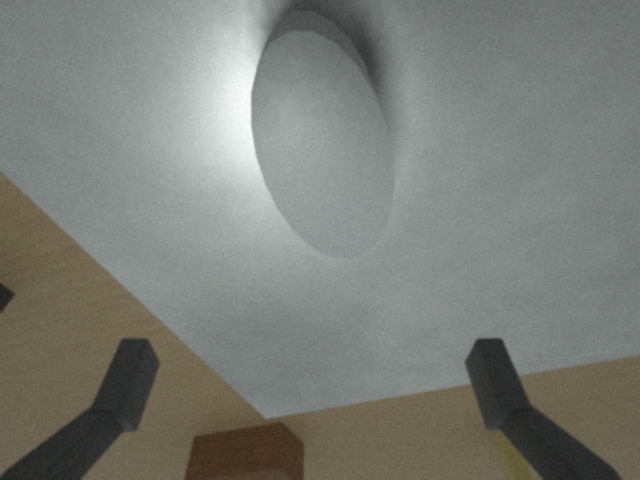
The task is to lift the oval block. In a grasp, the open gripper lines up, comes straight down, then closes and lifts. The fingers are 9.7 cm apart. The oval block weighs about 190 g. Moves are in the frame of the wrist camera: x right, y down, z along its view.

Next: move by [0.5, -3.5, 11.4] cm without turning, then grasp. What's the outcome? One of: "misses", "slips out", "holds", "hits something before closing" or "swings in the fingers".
slips out

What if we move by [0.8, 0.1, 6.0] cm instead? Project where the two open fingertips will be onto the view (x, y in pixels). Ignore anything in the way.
[228, 313] and [434, 313]

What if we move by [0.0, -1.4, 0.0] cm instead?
[155, 305] and [469, 305]

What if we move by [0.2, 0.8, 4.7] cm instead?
[207, 337] and [430, 337]

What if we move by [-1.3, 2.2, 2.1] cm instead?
[145, 394] and [412, 393]

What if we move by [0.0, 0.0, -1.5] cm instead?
[130, 367] and [491, 366]

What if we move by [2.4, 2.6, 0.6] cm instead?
[237, 426] and [535, 425]

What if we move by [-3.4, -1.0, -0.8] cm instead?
[24, 324] and [363, 324]

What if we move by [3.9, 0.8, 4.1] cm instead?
[293, 341] and [524, 341]
